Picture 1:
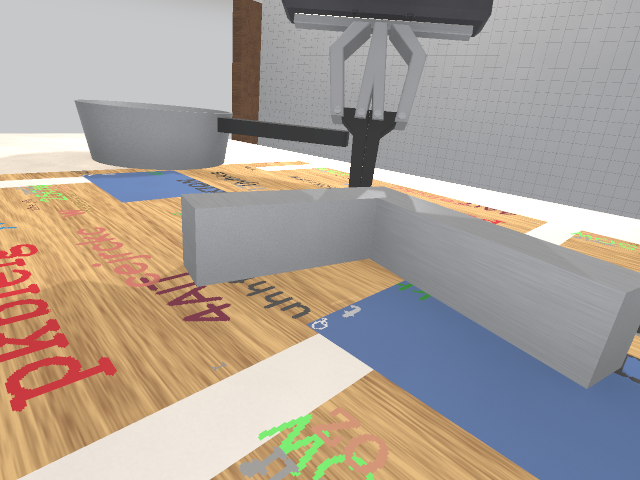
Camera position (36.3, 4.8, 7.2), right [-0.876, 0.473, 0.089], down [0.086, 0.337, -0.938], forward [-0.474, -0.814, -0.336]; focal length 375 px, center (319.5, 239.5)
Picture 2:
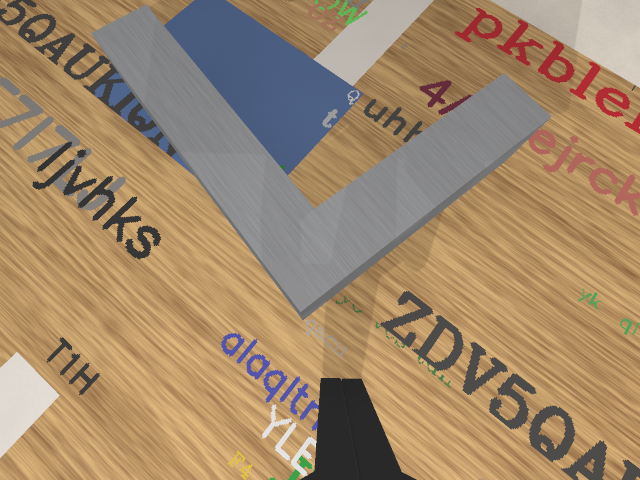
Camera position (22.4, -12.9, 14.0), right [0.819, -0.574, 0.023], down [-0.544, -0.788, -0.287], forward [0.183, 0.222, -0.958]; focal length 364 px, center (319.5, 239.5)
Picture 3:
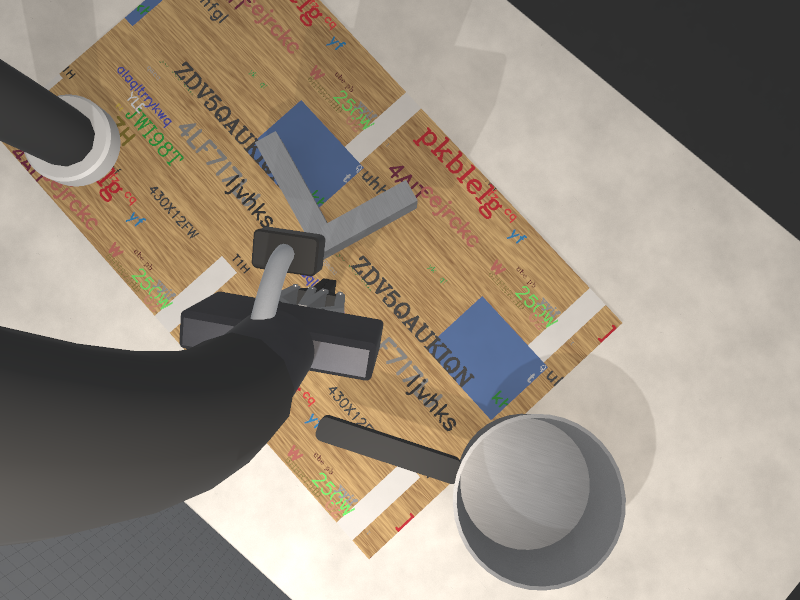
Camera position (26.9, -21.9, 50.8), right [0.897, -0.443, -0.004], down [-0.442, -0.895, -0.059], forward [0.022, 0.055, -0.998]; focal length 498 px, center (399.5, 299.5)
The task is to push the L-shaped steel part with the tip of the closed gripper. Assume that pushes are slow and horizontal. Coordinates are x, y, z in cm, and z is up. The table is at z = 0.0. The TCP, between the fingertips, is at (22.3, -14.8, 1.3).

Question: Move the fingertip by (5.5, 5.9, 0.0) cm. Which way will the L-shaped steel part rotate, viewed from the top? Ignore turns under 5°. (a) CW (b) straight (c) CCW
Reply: c

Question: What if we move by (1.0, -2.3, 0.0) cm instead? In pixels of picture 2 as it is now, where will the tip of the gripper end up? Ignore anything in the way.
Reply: (409, 449)

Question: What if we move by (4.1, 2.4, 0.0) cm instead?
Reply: (394, 270)
